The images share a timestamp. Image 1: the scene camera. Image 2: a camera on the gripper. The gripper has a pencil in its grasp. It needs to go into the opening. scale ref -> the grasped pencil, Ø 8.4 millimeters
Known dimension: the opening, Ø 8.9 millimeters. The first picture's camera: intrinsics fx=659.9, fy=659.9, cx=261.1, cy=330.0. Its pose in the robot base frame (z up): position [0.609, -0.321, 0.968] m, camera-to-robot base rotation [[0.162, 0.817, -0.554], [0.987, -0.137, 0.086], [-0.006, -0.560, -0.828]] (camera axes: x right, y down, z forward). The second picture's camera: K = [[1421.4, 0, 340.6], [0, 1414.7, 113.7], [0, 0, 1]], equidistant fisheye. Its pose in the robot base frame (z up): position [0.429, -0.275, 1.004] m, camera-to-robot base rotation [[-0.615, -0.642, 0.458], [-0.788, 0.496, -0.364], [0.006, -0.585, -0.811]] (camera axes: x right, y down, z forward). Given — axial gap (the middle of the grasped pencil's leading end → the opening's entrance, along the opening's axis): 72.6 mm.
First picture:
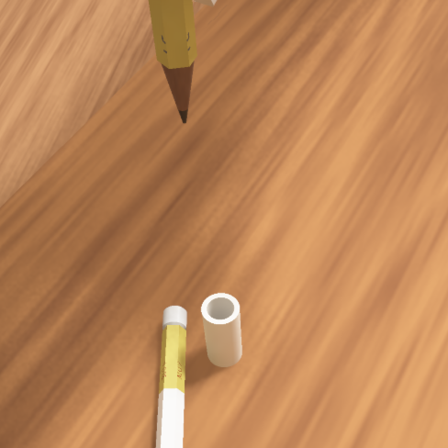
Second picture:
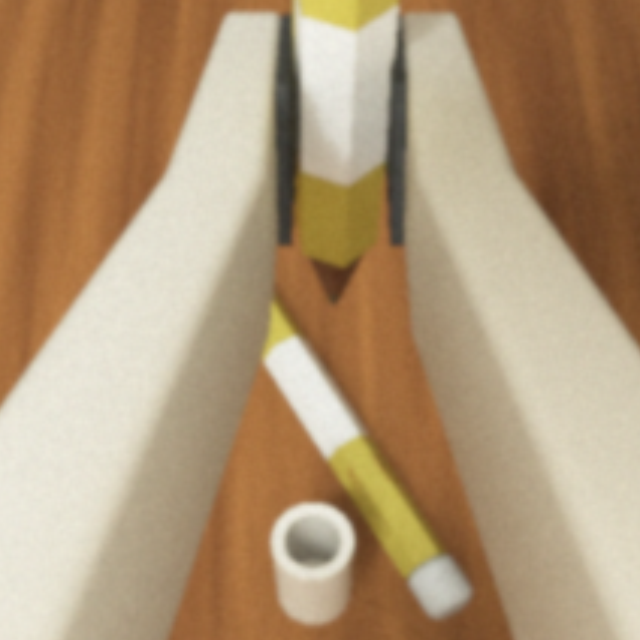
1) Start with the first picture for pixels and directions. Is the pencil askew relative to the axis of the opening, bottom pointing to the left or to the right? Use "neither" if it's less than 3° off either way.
neither
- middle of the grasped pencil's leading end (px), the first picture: (184,122)
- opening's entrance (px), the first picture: (220,308)
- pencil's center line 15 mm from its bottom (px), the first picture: (177,61)
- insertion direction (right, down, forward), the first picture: [0.01, 0.56, 0.83]
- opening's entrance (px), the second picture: (312,541)
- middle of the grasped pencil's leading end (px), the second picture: (333,301)
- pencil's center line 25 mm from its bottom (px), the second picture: (338,180)
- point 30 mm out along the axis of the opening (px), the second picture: (309,469)
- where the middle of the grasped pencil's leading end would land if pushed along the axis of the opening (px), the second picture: (332,525)
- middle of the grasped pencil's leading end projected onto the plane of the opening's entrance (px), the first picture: (208,310)
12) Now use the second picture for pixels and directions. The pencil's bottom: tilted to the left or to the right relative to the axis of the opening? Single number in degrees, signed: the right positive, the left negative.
-1
